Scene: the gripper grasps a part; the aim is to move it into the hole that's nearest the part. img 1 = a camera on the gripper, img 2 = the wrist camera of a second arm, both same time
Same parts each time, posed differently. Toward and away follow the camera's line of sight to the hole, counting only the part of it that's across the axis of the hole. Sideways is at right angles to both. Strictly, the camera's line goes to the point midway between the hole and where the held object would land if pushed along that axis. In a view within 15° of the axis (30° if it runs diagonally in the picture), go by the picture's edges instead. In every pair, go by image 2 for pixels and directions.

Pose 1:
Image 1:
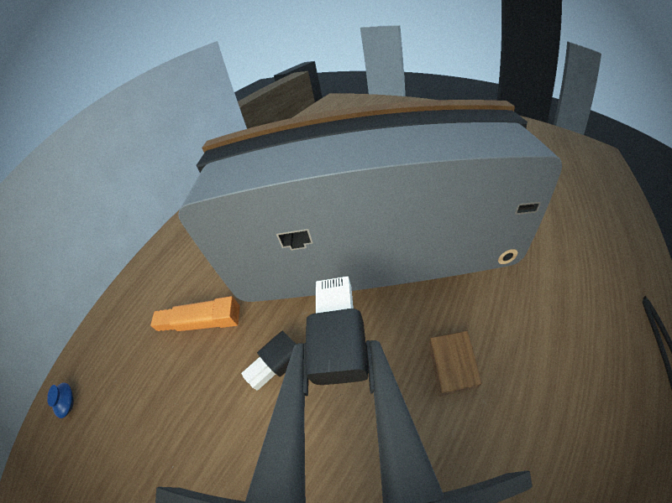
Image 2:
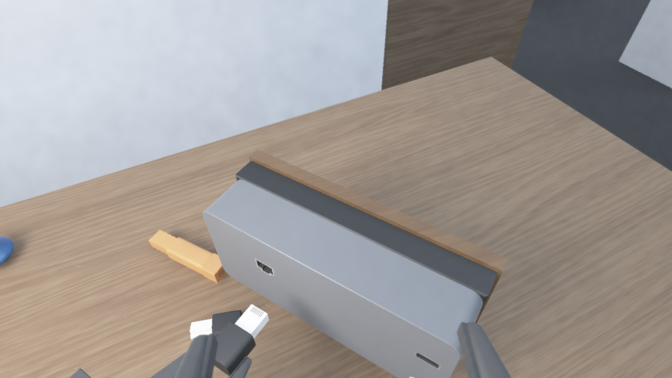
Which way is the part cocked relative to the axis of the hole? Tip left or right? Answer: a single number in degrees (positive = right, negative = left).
+1
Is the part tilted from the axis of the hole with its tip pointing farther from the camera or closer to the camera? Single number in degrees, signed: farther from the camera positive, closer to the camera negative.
+2
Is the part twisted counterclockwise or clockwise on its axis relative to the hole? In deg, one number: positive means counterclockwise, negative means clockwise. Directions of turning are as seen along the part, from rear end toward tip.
+3
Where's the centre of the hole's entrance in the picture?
[264, 267]
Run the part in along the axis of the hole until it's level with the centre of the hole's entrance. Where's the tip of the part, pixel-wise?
[285, 281]
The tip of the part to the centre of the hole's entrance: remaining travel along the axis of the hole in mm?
23.3 mm

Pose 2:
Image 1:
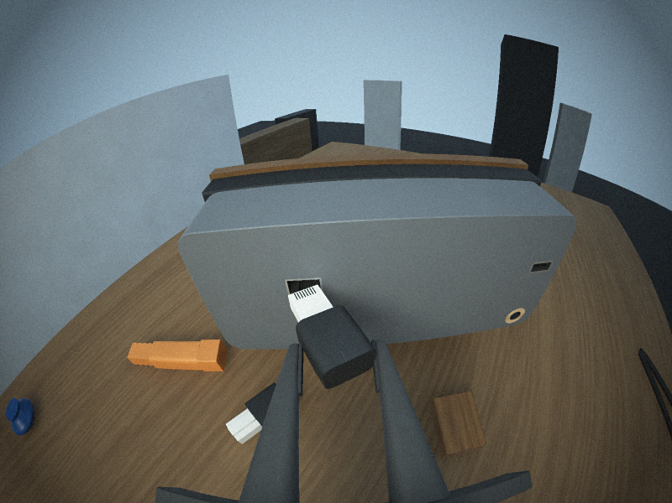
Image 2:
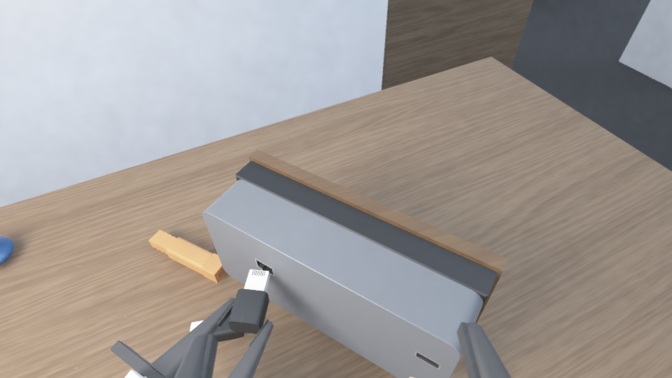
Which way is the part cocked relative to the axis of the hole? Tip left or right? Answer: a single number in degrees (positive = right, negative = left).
-22
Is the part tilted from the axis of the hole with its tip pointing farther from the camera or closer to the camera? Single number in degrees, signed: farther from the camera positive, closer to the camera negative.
+14
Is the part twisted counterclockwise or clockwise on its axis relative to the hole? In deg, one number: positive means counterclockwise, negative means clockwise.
-2
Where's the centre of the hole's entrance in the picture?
[264, 267]
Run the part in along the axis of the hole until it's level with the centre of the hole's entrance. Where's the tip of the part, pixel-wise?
[264, 267]
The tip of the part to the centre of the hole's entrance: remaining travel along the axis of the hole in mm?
4.5 mm

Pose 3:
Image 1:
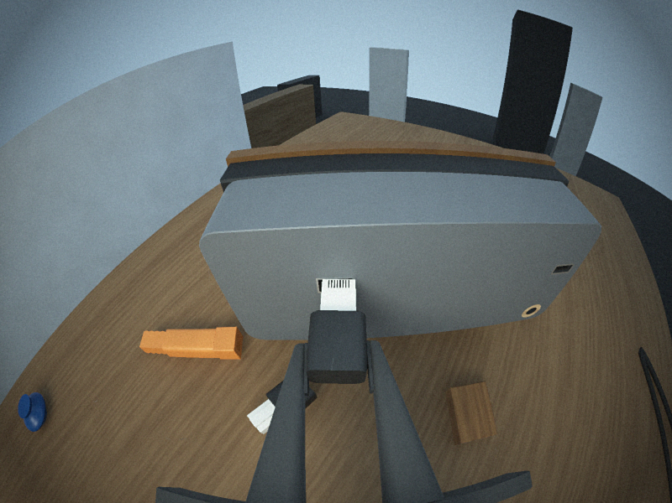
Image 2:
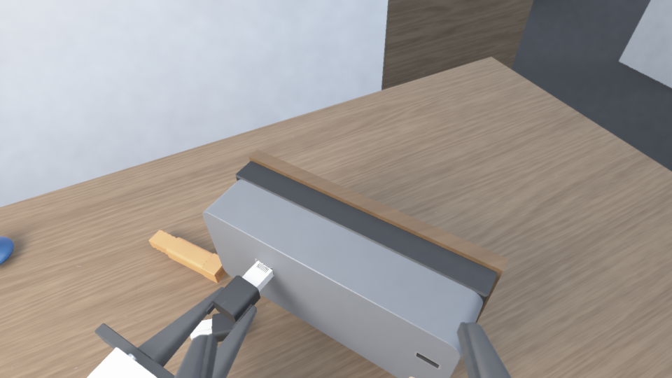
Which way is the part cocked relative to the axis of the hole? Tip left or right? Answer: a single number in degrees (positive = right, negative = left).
+2
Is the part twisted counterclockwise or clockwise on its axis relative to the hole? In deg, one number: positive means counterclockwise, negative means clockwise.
-1
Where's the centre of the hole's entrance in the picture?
[264, 267]
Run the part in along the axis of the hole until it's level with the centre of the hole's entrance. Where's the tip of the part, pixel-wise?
[266, 267]
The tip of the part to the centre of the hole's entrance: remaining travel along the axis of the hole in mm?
0.4 mm

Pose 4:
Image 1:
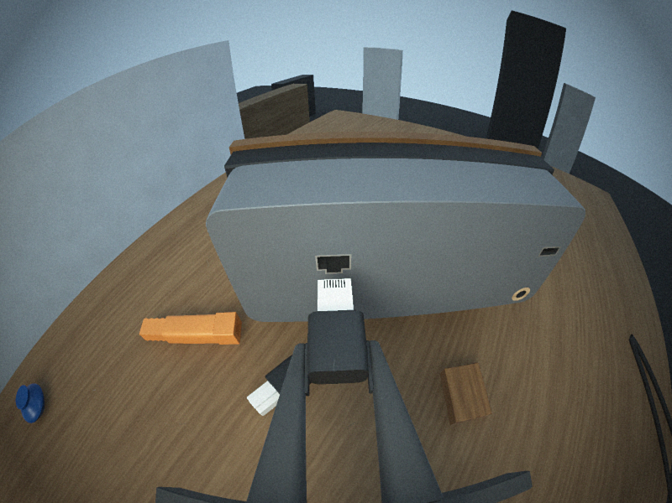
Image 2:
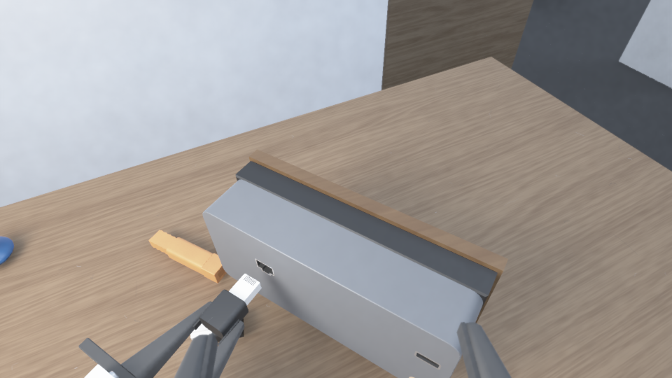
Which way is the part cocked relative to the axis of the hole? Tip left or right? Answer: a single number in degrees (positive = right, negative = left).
0
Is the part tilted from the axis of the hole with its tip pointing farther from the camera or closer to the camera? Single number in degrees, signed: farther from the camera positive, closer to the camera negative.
0
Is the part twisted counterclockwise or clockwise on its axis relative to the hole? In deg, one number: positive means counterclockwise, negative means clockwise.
0
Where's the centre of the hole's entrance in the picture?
[264, 267]
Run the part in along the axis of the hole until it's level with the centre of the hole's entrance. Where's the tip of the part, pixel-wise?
[264, 267]
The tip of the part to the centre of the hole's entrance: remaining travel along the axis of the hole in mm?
10.8 mm

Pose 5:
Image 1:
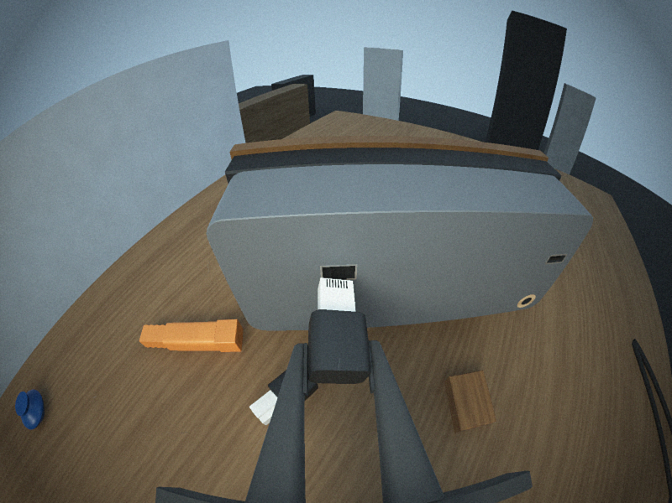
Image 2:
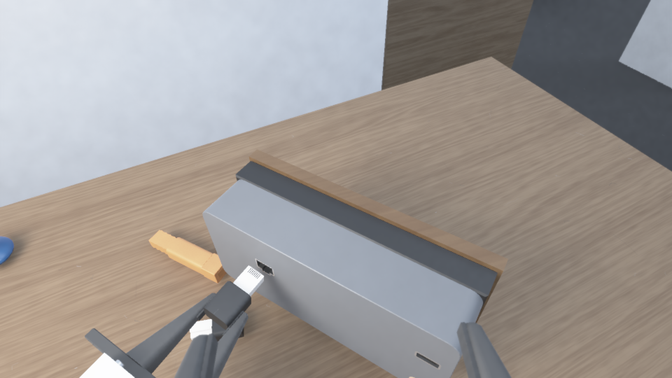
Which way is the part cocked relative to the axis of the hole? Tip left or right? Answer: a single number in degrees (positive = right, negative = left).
0
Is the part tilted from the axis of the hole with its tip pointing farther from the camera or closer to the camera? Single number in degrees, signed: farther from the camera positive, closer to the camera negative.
0
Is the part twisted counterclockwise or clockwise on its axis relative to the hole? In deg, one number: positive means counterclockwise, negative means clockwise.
-12
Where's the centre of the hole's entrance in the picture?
[264, 267]
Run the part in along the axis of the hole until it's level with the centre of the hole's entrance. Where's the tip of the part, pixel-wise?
[262, 265]
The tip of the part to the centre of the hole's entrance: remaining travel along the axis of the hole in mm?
5.8 mm
